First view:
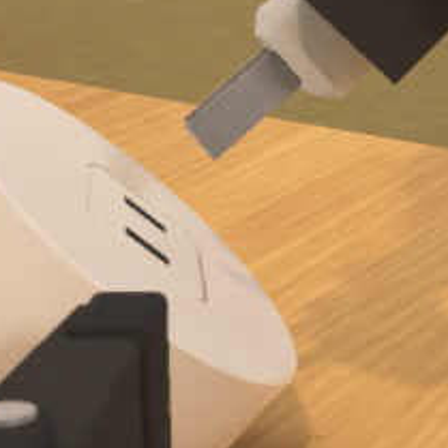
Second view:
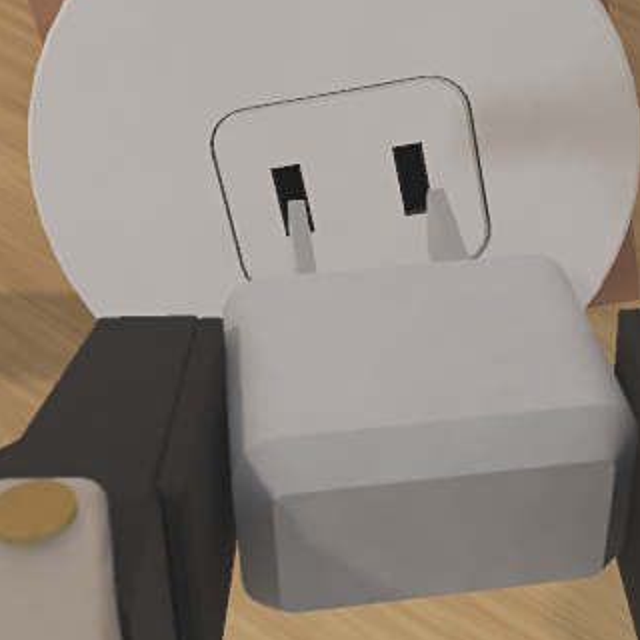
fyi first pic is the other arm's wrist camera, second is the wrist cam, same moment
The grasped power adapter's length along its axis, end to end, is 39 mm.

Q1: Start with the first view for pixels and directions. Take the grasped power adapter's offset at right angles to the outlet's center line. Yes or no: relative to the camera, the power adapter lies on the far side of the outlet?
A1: Yes
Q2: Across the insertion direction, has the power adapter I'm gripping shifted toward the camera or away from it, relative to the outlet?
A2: It has shifted away from the camera.
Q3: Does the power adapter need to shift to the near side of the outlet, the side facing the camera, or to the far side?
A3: near
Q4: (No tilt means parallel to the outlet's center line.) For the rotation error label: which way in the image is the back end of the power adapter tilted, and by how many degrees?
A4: Right, 7°
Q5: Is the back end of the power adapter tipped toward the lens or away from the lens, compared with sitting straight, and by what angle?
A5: Away from the lens, 8°
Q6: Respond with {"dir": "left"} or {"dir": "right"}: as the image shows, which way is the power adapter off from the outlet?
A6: {"dir": "left"}
